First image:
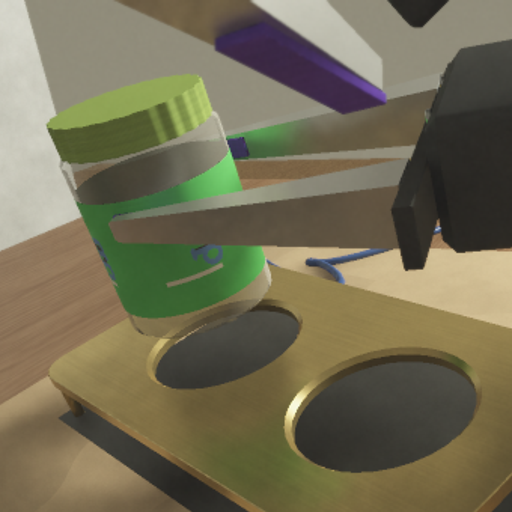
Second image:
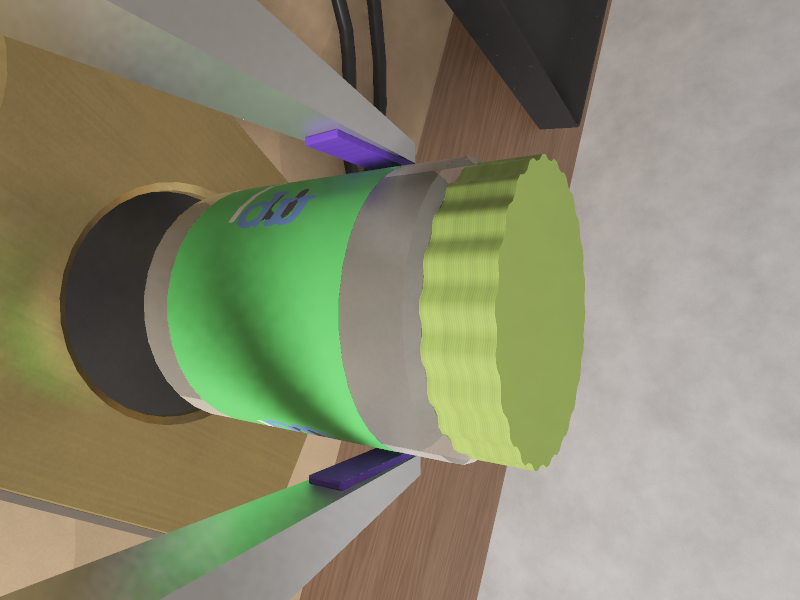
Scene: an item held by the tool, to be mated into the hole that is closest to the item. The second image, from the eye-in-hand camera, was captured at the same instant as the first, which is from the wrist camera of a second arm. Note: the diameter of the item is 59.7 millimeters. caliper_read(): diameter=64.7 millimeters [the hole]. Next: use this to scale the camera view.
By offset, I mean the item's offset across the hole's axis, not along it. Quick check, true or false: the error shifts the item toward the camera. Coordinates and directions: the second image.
False
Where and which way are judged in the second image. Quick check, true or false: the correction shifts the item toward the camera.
True
